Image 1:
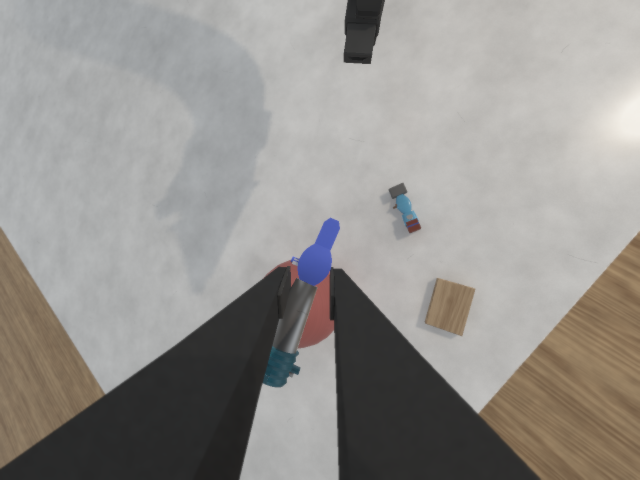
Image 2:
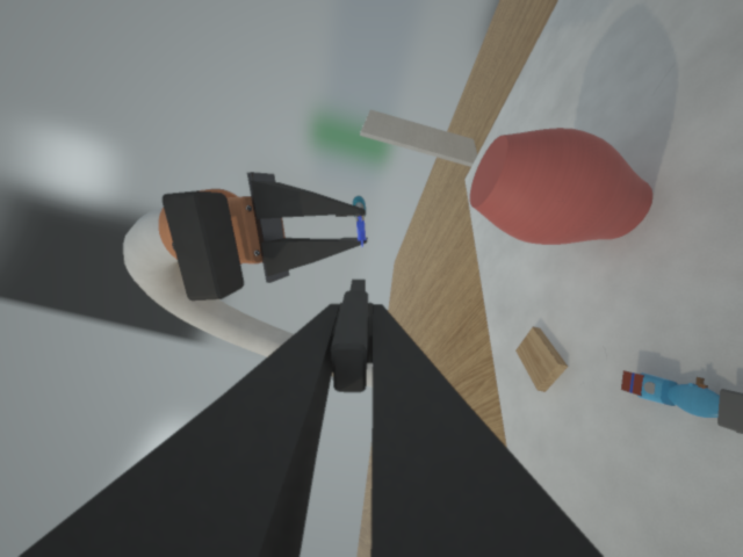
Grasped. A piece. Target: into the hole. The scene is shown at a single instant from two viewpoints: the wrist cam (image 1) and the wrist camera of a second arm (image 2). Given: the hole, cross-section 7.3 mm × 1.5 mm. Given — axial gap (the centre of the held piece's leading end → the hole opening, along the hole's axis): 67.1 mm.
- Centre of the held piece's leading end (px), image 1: [334, 219]
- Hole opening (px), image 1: [357, 59]
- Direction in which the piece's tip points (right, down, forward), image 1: [0.40, -0.91, 0.11]
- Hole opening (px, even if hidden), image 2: [358, 292]
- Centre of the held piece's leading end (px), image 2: [362, 245]
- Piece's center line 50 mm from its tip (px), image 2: [359, 211]
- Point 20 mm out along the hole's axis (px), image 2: [361, 273]
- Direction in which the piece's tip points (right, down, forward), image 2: [0.07, 0.61, -0.79]
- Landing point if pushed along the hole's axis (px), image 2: [355, 292]
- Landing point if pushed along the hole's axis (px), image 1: [357, 56]

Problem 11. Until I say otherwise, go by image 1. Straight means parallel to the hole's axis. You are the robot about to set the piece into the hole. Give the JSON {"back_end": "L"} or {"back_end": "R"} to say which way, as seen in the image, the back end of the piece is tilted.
{"back_end": "L"}

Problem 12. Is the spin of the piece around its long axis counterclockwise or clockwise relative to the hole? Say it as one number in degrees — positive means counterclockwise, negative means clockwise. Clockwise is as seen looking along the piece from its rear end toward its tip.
-4

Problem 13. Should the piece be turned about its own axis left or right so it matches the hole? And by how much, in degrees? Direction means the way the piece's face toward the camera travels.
Left, 4°

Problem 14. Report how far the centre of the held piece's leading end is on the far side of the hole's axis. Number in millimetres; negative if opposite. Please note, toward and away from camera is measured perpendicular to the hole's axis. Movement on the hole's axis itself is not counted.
-1.3

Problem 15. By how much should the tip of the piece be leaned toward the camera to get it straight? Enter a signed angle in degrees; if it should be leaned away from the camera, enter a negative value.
4°

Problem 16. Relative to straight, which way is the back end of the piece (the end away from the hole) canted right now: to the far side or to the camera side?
Camera side

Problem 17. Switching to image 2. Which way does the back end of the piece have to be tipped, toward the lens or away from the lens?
Away from the lens

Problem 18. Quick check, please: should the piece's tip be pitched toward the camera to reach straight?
Yes
